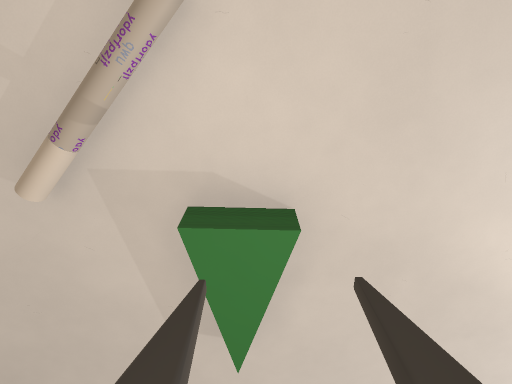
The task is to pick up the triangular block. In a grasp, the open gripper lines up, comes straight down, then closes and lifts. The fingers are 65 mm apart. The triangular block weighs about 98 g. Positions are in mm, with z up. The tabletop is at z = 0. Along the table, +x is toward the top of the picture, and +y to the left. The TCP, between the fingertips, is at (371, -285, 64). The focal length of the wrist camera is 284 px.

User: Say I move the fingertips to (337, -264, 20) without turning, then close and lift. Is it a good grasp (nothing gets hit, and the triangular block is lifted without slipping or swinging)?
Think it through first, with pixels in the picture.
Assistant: Open fingertips: (185, 279) and (289, 277)
Their height above the table: 20 mm
Way in: clear.
The fingers overlap it by 7 mm from their tips.
Width at the pads: 46 mm
Once gripped, the pads press on it about 15° from head-on.
Weight: about 98 g
Center of mass: (239, 271), 1 mm horizontally from the middle of where it's gripped
The pads can hold that.
Answer: Yes.
